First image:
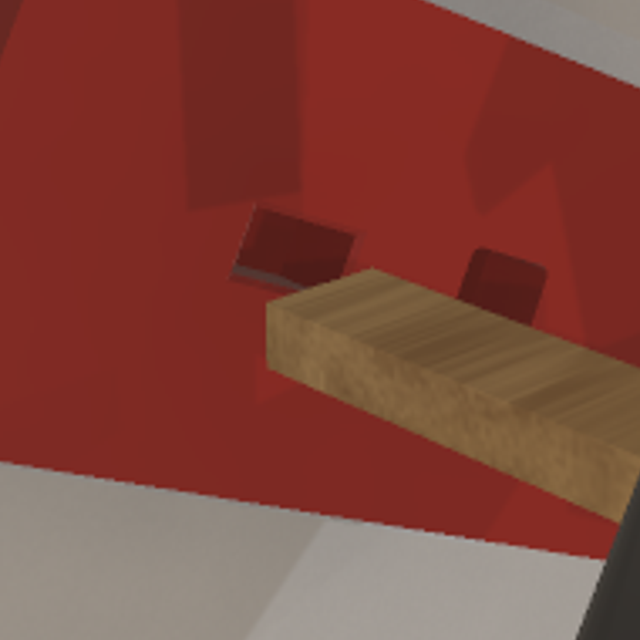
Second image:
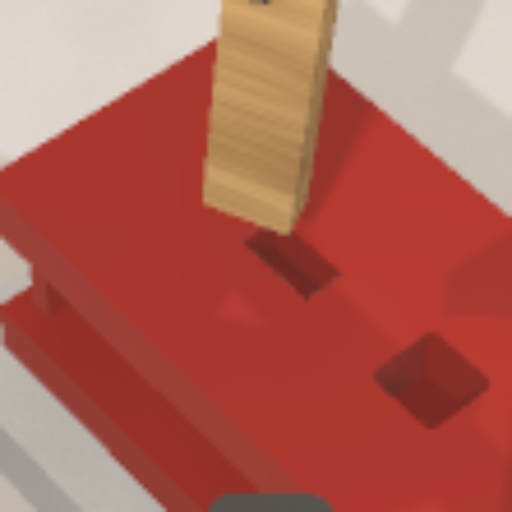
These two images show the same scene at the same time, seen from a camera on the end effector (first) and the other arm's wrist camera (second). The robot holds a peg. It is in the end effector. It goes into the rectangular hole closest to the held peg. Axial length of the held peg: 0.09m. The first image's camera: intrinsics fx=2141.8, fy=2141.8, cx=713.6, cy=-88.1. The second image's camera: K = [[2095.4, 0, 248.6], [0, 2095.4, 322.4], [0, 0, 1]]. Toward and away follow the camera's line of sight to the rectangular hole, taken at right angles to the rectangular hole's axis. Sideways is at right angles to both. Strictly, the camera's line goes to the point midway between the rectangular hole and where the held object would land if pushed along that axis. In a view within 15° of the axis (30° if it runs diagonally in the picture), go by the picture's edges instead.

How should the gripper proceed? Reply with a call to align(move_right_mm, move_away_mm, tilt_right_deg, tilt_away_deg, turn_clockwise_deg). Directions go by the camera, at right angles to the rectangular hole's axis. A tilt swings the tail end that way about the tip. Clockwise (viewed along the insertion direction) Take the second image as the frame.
align(4.2, 0.1, -3, 2, 26)
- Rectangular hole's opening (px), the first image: (299,255)
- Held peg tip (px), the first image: (320,316)
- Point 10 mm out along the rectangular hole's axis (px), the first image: (379,289)
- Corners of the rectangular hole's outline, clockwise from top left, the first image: (259,207), (360,236), (337,301), (235,274)
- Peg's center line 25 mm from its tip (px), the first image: (570,418)
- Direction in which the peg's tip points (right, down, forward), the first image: [-0.76, -0.14, 0.64]
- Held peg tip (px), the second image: (254,202)
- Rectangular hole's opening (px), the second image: (292,254)
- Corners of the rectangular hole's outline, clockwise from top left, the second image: (242,238), (278,214), (341,270), (305,295)
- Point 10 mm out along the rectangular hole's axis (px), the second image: (296,193)
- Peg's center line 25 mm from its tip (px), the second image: (275,37)
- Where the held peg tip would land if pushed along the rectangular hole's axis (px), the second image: (252,252)
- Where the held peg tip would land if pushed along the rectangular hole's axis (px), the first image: (255,287)
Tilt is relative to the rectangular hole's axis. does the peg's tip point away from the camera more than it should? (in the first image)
no
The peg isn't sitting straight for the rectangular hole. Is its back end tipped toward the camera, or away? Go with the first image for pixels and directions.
Away
